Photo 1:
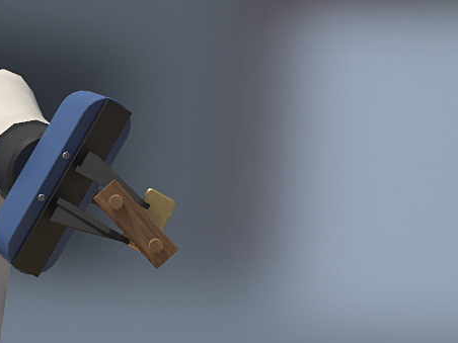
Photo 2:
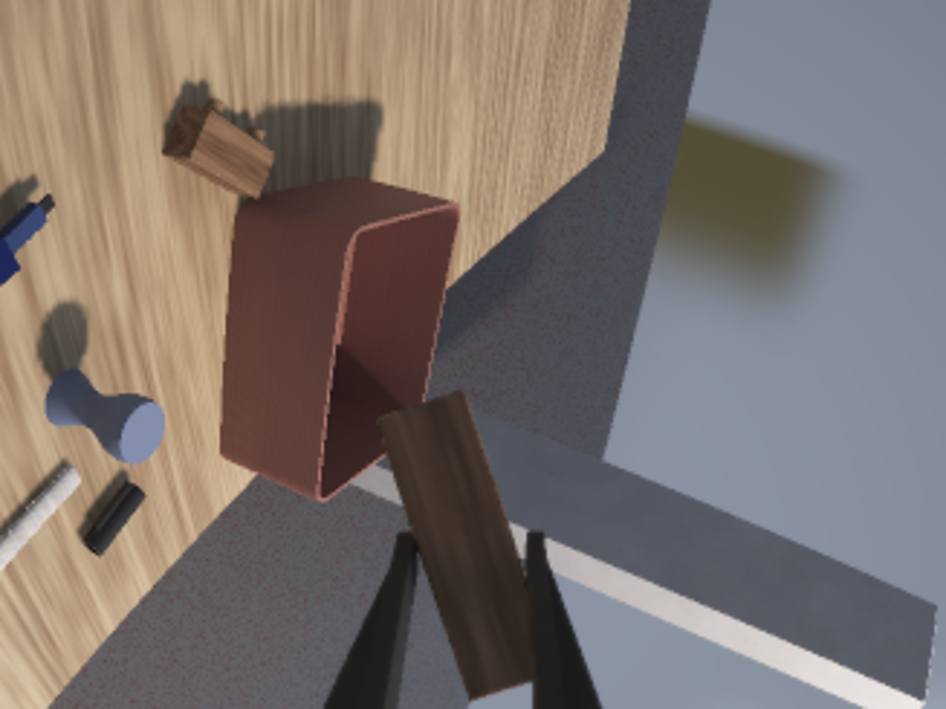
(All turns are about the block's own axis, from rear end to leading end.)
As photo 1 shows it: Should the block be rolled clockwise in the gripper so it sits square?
No
